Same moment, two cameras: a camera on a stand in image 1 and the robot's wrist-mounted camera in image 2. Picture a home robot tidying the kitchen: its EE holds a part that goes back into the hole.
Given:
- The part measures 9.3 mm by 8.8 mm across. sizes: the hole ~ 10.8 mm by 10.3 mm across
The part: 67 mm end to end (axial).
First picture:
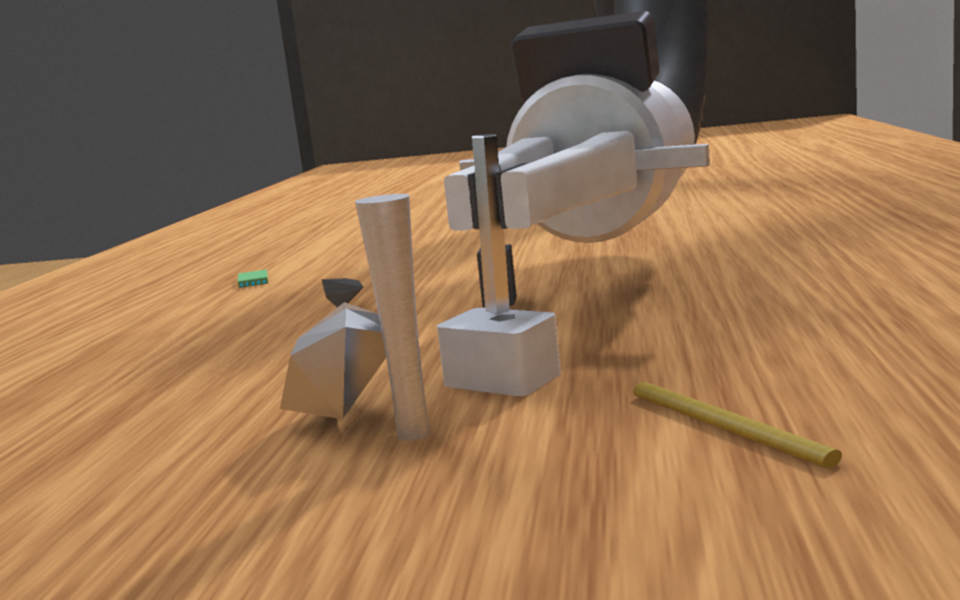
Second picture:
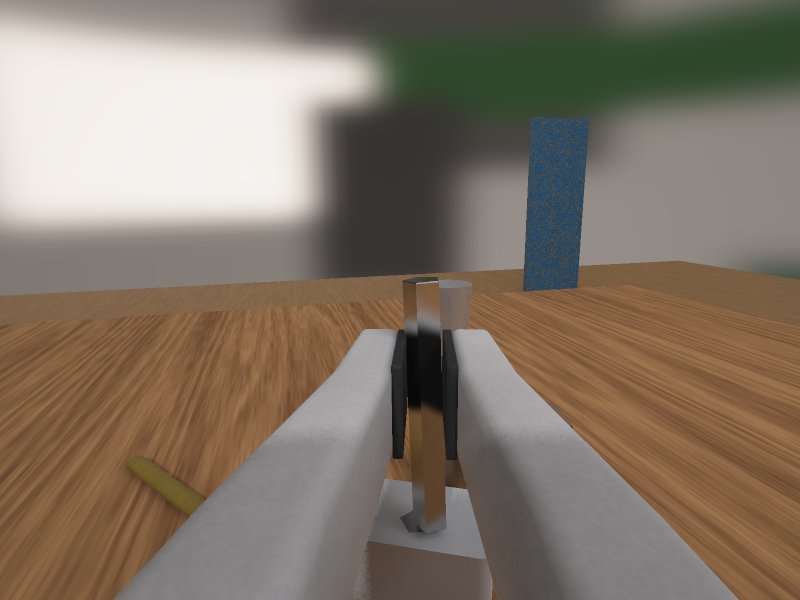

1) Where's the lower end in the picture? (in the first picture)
(497, 310)
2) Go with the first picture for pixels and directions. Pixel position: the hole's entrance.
(503, 317)
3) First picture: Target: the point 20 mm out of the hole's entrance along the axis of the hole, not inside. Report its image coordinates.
(497, 266)
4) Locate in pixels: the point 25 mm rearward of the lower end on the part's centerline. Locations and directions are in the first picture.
(493, 247)
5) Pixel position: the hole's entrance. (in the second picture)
(419, 520)
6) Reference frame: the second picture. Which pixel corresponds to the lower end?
(431, 522)
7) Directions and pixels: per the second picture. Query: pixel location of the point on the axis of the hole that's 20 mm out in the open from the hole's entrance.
(419, 456)
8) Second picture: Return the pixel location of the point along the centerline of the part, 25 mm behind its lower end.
(428, 438)
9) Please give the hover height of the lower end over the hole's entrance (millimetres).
2
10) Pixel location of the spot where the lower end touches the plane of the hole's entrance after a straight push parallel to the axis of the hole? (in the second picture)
(431, 528)
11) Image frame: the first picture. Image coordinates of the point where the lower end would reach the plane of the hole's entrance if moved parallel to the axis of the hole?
(498, 315)
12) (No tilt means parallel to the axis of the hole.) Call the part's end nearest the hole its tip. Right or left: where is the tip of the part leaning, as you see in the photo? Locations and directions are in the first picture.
left
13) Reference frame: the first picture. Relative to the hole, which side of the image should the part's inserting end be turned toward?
Right
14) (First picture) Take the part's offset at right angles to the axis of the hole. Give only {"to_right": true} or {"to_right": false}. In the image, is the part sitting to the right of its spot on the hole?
{"to_right": false}
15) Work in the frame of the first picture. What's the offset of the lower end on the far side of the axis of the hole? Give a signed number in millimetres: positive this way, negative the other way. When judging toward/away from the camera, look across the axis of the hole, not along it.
4
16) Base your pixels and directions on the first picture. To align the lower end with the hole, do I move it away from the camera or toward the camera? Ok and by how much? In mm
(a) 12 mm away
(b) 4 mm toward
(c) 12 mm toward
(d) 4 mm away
b
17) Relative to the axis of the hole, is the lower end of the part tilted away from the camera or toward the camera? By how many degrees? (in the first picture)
1° away
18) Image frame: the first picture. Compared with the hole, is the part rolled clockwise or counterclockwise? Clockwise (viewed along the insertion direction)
counterclockwise
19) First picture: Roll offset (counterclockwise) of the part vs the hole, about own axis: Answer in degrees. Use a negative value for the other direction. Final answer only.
10
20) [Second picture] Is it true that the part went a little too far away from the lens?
No
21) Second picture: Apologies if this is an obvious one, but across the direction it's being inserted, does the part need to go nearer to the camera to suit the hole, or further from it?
further
